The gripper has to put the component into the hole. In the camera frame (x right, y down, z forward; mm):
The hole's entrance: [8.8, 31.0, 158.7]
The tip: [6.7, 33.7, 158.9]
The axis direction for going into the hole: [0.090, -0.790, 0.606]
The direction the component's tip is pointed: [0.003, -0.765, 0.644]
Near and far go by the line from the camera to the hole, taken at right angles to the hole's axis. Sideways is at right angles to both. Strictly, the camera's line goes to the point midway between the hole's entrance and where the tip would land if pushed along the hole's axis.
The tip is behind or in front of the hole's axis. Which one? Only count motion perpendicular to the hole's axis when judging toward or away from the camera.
behind

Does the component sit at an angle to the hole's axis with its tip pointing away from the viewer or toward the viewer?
away

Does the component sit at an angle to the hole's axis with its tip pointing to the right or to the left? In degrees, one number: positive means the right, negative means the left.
-5.1

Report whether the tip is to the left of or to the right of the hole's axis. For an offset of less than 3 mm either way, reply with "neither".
neither
